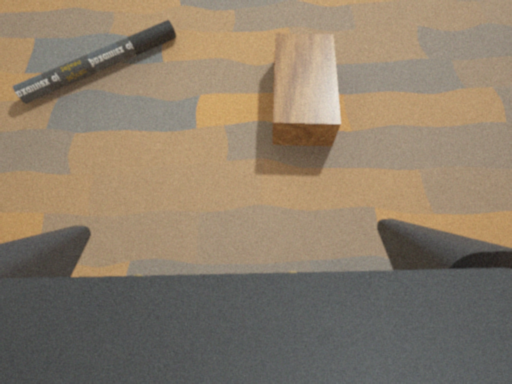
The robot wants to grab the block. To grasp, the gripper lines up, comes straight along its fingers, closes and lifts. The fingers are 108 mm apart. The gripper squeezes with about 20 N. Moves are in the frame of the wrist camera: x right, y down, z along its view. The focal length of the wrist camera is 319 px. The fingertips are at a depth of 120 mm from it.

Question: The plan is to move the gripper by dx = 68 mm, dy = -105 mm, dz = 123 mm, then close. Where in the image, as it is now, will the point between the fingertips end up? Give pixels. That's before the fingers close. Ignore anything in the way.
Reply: (333, 72)

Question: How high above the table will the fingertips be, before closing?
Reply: 26 mm

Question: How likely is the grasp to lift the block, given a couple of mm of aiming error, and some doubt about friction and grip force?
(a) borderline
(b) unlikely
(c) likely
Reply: c

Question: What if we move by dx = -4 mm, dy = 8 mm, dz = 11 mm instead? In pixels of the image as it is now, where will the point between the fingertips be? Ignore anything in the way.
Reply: (226, 245)
